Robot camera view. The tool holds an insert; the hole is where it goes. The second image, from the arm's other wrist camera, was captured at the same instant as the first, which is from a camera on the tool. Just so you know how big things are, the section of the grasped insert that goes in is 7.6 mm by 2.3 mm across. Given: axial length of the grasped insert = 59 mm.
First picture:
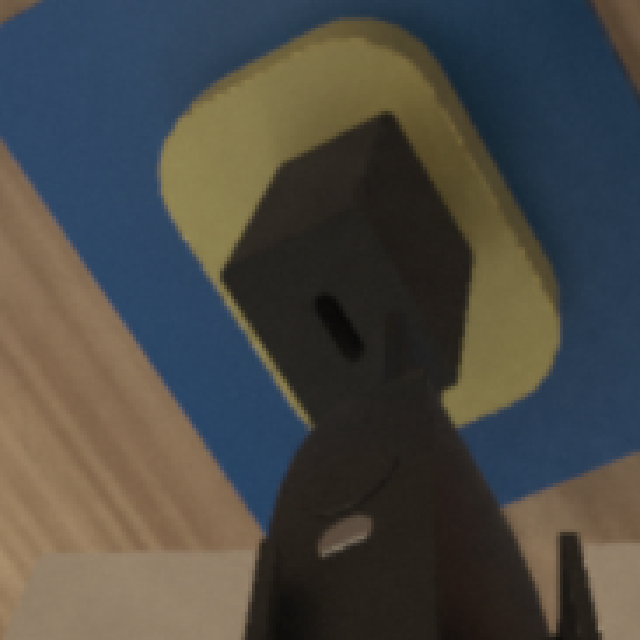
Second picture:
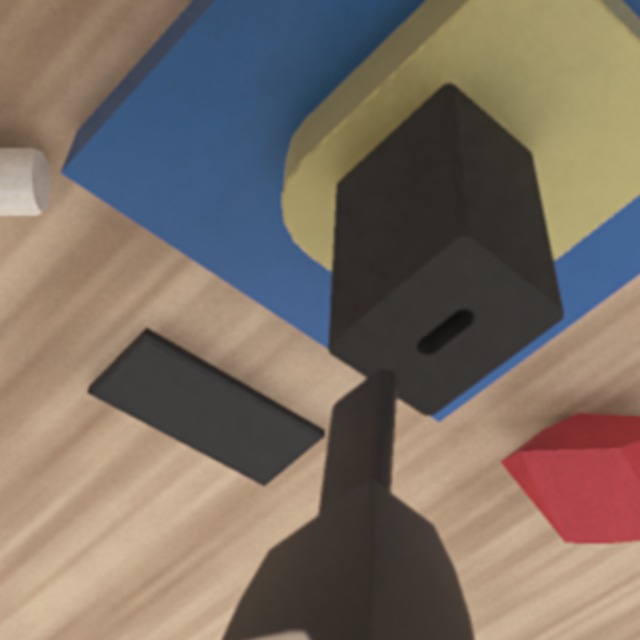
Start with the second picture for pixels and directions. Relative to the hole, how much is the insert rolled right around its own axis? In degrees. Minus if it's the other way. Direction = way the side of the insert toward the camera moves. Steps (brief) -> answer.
Across its tip, its midline runs from [355, 385] to [373, 400]
Matched to the hole, that would run from [355, 385] to [374, 399]
So it's rolled about 2° right
Answer: 2
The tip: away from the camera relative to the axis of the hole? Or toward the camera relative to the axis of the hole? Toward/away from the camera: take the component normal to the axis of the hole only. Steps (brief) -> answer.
The second picture: tip at [364, 392], hole at [445, 332]
The first picture: tip at [412, 346], hole at [339, 327]
Let g be the gap along the axis, d the offset away from the second picture's camera, and s the offset to the right in the second picture
s ≈ -8.0 mm
In the second picture it looks 4.9 mm out along the axis: 0.66 g + 0.75 d + 0.04 s = 4.9
In the first picture it looks 6.3 mm across the axis (right is positive): -1.0 d + 0.01 s = 6.3
Solving: g = 15.2 mm, d = -6.4 mm
Answer: Toward
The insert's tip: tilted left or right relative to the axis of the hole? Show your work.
Tip at [364, 392]
20 mm back along its center line: [348, 561]
If it were straight, that would be at [362, 576]
The difference has a component of 13.1 px left
At about 13.18 px/mm, that's 13.1 / 13.18 = 1.0 mm
Its tail end leans asin(1.0 / 20) = 3° that way, so its tip points right
Answer: Right
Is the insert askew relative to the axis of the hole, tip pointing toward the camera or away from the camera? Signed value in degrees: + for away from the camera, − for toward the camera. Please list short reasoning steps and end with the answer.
If it were straight, the insert would be seen about 44° from end-on
It's seen about 40° from end-on
Its tail end leans 44 - 40 = 4° toward the camera, so its tip points away from the camera
Answer: 4
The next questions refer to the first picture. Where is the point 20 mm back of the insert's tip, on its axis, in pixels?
[415, 467]
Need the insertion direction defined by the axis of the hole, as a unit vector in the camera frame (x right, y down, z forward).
[0.11, -0.37, 0.92]
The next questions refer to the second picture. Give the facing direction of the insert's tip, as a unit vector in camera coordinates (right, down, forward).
[0.00, -0.58, 0.81]
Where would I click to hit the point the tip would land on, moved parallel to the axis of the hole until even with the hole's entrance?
[366, 287]
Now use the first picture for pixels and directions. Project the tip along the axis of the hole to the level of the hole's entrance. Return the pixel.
[427, 274]
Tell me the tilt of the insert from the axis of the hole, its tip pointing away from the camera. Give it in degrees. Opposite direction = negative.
3
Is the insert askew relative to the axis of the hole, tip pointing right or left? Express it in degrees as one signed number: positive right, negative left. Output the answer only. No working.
-5
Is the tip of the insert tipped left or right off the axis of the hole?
Left
